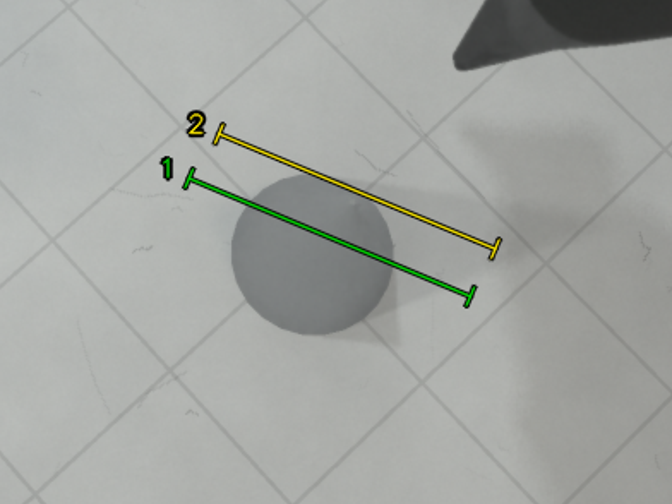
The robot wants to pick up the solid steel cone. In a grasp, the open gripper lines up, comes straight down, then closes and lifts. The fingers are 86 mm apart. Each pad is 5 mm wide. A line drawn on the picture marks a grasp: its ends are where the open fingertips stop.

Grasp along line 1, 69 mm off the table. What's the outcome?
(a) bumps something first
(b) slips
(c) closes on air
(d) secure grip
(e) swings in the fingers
b
